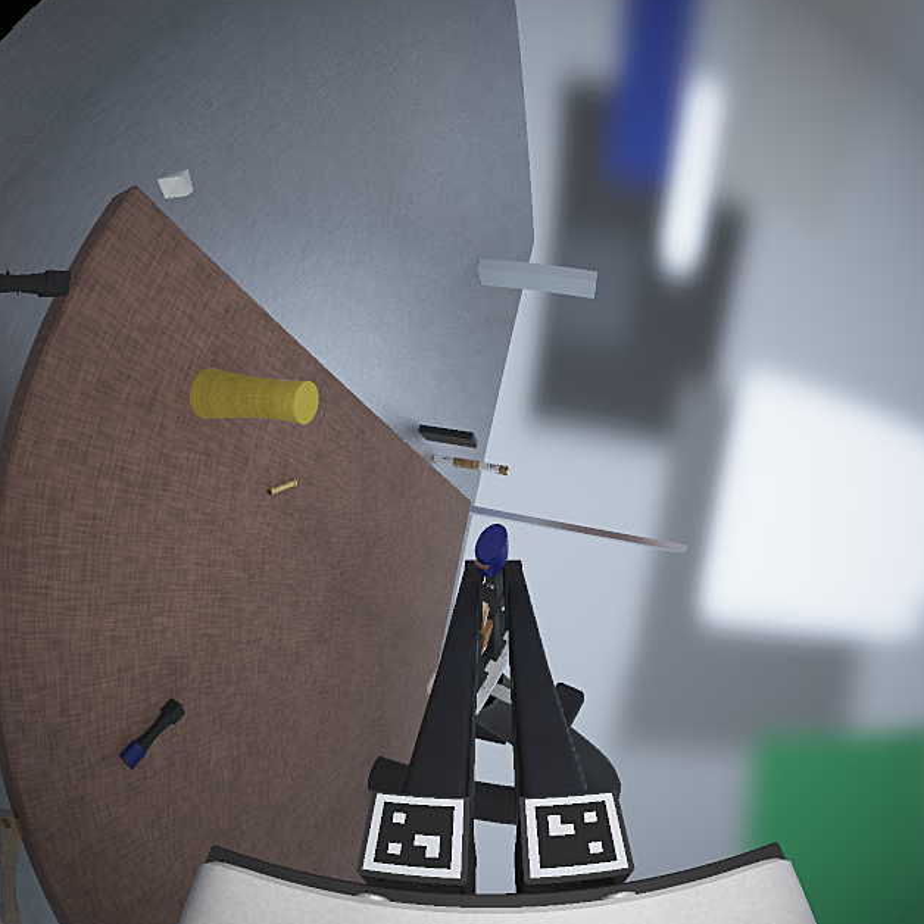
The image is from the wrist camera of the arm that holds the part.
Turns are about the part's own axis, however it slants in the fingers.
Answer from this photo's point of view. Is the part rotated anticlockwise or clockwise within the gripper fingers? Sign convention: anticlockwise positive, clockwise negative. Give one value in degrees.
-27
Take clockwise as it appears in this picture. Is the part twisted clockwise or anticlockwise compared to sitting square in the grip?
clockwise
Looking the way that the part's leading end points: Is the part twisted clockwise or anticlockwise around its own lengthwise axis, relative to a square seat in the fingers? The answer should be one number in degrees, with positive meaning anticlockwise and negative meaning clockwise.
-27
